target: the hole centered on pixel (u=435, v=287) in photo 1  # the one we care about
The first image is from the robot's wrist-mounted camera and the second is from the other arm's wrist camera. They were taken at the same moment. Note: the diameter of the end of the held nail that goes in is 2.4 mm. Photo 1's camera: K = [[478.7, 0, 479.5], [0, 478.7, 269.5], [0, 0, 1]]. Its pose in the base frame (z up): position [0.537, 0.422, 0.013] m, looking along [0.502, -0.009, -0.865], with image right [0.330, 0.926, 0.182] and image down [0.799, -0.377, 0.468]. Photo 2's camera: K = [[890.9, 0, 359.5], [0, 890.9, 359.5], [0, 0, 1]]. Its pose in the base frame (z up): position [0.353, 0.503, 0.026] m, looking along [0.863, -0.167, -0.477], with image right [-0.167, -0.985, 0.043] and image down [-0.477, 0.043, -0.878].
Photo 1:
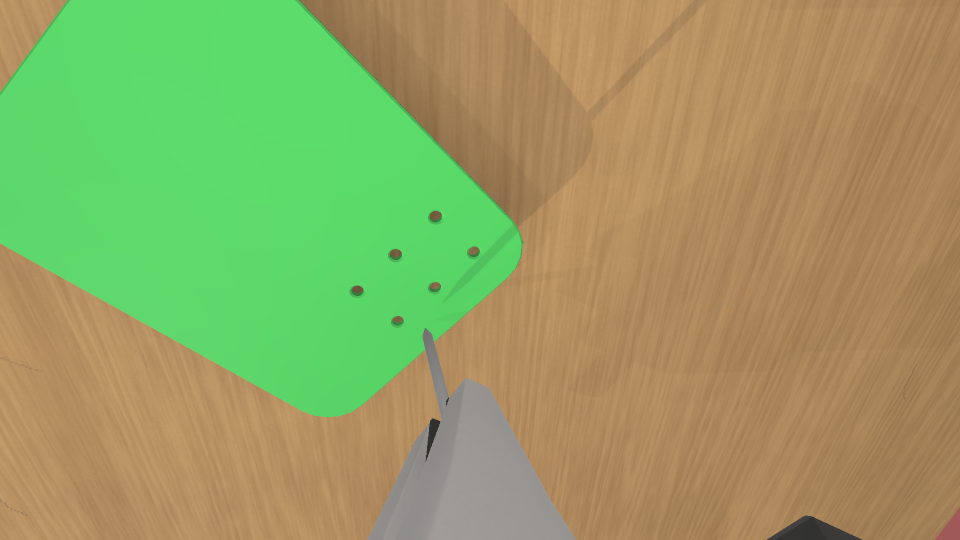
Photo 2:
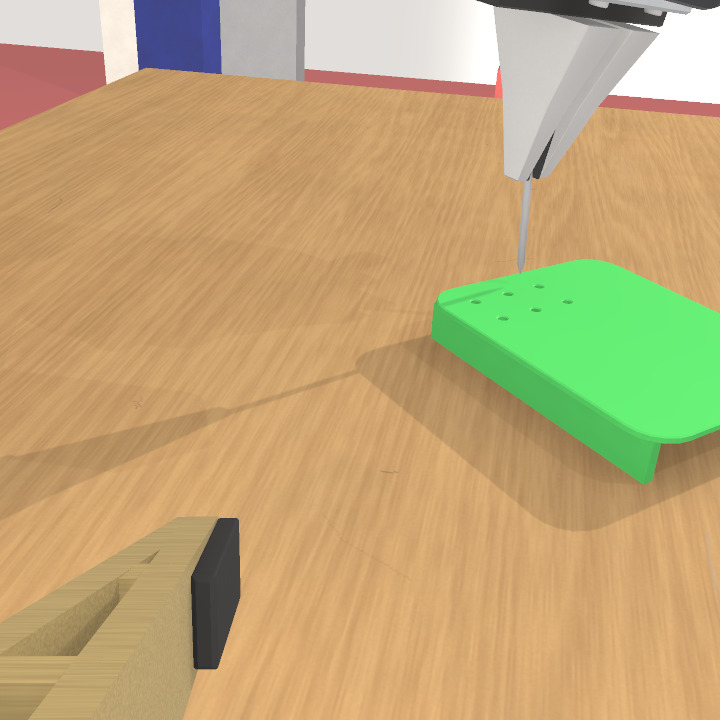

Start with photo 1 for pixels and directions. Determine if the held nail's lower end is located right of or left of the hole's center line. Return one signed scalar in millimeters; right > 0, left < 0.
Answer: -4.0

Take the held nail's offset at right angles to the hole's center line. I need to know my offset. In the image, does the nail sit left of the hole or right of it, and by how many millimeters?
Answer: Left of it, 4.0 mm

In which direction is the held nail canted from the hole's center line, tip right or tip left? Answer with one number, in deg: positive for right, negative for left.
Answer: -3

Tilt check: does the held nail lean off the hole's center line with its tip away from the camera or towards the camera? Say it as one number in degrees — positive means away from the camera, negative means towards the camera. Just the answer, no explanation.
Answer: 4

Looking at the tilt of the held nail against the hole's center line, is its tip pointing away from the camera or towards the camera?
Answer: Away

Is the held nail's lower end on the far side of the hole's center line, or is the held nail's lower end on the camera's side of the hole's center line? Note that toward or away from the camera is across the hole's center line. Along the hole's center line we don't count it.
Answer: Far side

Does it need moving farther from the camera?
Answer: No.
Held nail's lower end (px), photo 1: (425, 328)
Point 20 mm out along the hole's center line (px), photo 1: (445, 336)
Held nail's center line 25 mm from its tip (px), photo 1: (441, 393)
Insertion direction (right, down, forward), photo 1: [-0.18, -0.47, 0.86]
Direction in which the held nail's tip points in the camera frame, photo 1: [-0.23, -0.40, 0.89]
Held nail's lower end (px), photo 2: (519, 274)
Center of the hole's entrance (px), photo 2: (507, 293)
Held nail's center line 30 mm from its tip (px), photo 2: (527, 184)
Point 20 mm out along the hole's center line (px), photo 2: (515, 232)
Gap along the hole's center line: 3.2 mm
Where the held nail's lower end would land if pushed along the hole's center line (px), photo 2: (518, 283)
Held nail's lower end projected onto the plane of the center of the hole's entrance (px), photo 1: (424, 321)

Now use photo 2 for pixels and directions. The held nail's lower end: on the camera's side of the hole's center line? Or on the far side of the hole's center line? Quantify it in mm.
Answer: Far side, 9.3 mm

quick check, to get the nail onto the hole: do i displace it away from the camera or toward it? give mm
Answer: toward the camera, 9.3 mm
